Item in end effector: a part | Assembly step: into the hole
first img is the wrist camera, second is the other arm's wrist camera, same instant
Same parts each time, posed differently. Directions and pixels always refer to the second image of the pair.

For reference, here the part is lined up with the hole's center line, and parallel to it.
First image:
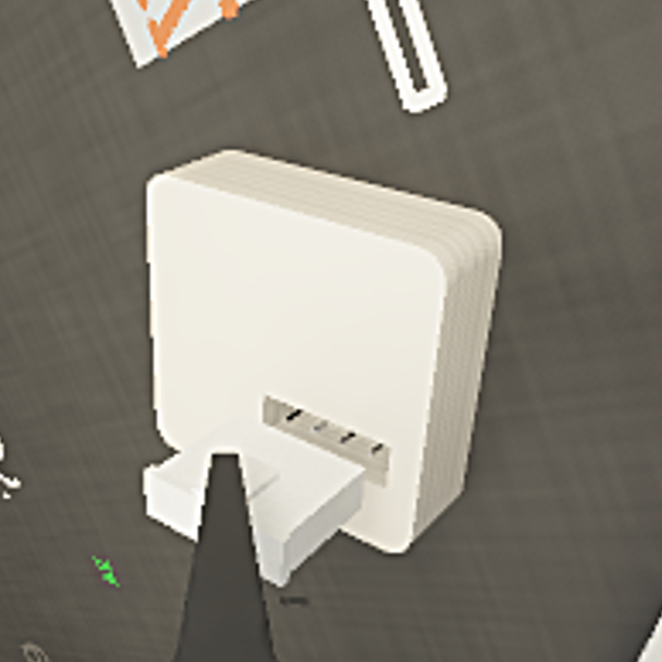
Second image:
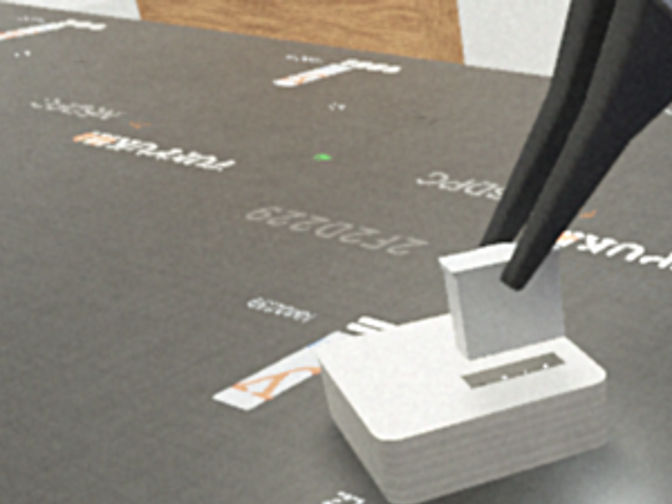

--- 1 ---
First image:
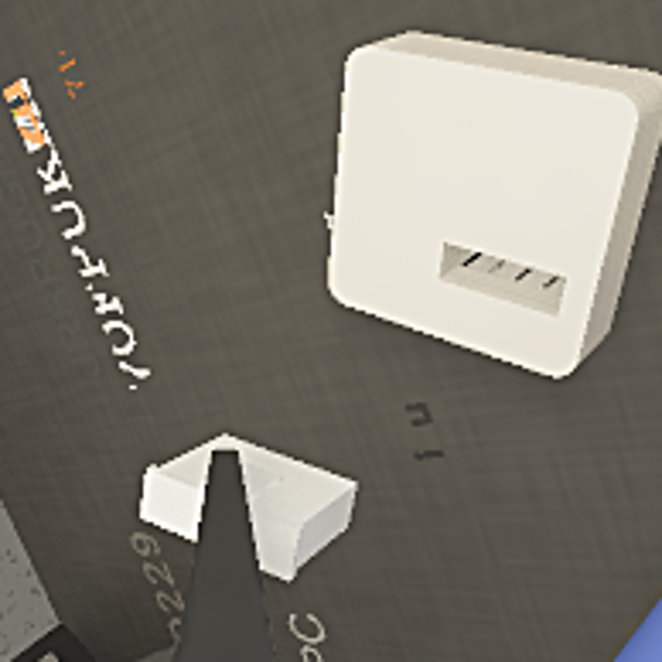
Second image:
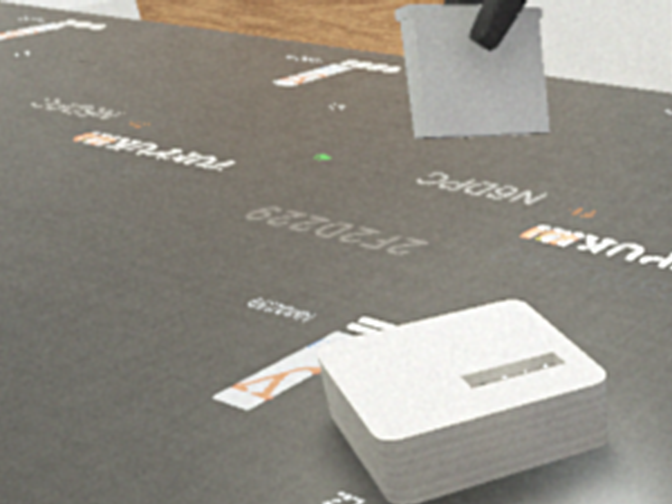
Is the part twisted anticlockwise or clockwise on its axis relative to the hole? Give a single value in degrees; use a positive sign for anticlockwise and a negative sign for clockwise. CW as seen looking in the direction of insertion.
1
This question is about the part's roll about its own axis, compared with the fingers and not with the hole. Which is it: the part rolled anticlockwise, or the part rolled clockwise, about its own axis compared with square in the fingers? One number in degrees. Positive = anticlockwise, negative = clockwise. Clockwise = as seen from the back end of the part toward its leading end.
-1
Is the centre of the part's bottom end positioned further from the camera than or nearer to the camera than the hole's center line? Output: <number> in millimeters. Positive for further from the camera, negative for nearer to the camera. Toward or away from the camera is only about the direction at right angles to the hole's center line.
-20.1
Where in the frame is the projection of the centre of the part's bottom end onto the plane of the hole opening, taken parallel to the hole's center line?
(514, 406)

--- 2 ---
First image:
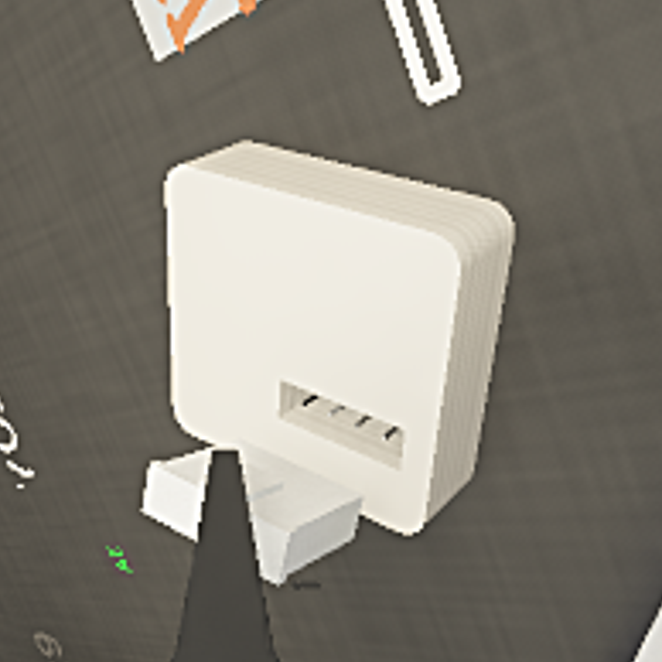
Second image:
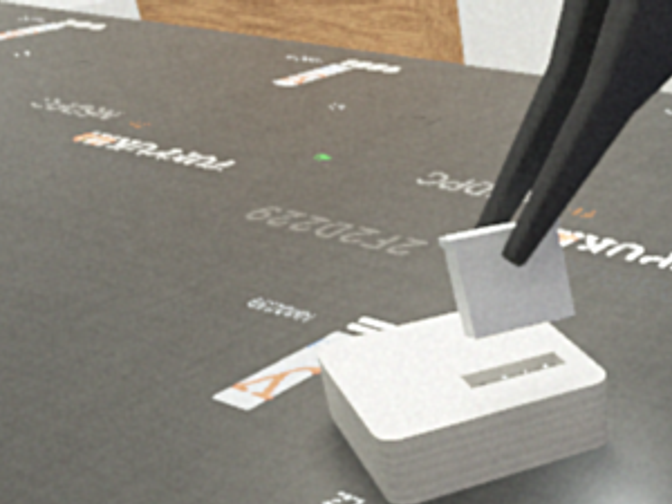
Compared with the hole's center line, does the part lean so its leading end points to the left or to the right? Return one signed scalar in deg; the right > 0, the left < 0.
6
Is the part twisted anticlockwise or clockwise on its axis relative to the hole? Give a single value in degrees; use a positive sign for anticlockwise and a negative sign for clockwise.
0
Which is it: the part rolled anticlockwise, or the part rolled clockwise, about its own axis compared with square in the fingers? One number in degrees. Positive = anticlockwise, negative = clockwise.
0
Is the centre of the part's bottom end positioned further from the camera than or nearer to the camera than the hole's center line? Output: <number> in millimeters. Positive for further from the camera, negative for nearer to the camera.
-5.2
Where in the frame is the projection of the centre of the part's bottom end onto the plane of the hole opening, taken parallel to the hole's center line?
(525, 377)

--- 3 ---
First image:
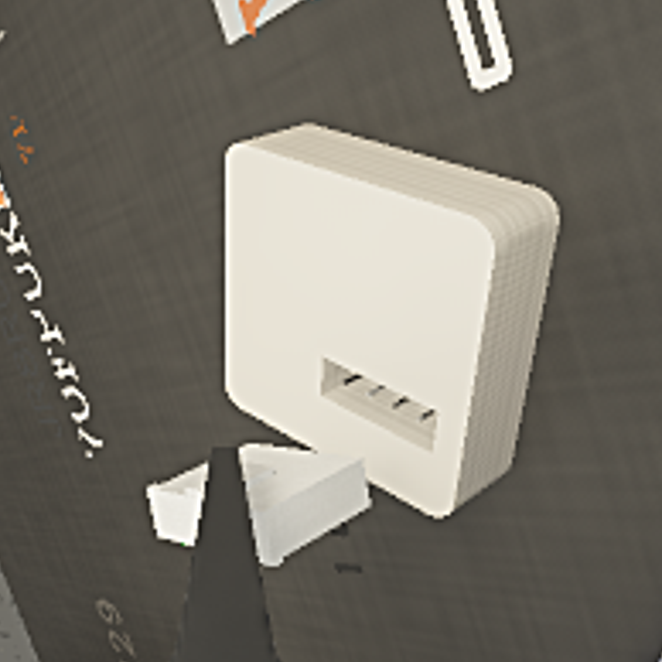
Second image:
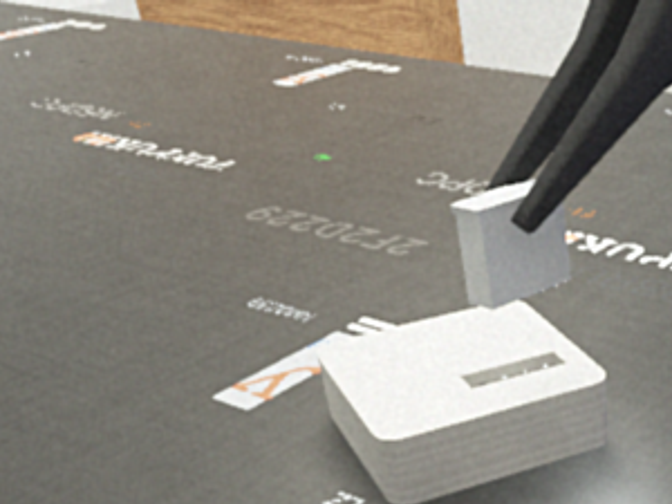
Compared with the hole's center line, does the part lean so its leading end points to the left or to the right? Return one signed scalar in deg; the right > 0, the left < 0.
1
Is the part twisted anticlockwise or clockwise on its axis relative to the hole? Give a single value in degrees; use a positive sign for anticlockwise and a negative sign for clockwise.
20
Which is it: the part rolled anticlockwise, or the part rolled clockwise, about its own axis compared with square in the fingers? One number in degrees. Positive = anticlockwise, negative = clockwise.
20
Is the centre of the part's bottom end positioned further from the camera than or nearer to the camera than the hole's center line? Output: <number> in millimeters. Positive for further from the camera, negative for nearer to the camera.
-2.0
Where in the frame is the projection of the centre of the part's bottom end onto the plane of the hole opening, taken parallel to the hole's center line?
(529, 371)

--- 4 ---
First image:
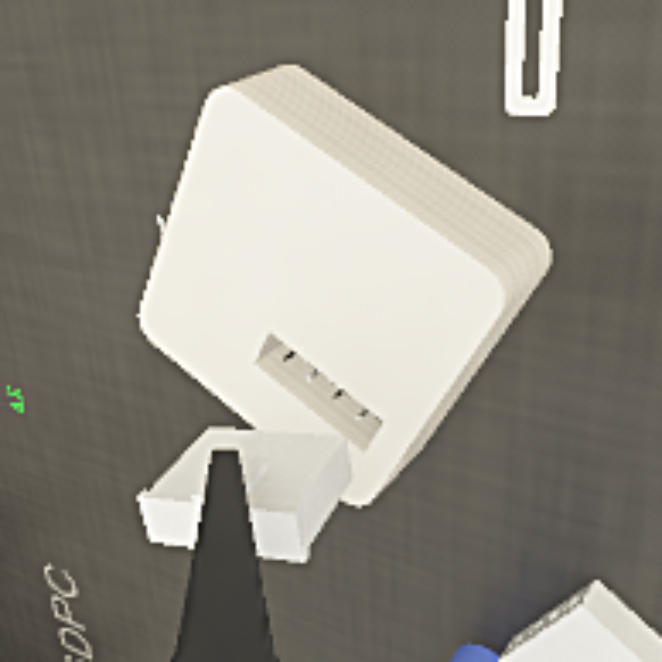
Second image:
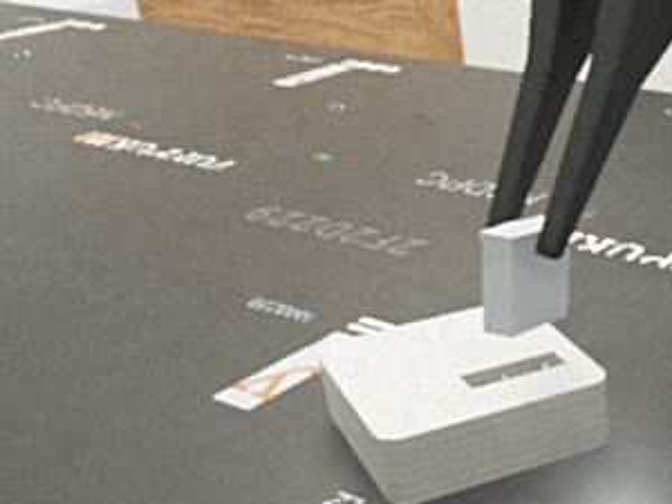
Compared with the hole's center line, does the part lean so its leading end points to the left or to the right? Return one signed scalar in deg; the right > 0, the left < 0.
-7
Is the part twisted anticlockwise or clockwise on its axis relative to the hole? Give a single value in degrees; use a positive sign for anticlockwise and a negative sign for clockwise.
35
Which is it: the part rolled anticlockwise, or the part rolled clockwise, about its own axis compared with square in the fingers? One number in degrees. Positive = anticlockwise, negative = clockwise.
13
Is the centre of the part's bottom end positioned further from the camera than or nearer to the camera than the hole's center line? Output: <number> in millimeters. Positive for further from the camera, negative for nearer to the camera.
-2.8
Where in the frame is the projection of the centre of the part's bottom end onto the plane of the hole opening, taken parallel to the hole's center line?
(531, 372)
